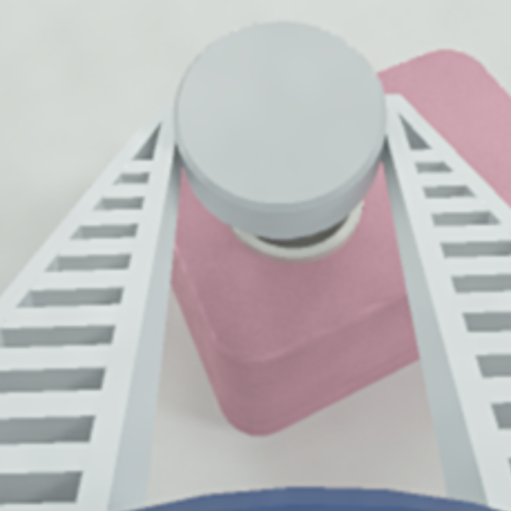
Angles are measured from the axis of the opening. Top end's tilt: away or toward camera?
toward
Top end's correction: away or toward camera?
away
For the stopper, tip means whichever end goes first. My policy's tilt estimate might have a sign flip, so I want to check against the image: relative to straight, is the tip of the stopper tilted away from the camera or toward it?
The tip is tilted away from the camera.
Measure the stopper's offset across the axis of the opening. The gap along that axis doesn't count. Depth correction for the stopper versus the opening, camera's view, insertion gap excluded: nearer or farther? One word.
farther
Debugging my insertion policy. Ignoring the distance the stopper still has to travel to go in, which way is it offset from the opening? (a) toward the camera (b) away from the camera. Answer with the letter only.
a
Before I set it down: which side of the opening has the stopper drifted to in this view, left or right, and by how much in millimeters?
Left, 2 millimeters
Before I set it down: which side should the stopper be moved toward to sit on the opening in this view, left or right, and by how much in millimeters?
Right, 2 millimeters
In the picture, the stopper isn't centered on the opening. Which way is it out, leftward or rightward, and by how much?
Leftward, 2 mm
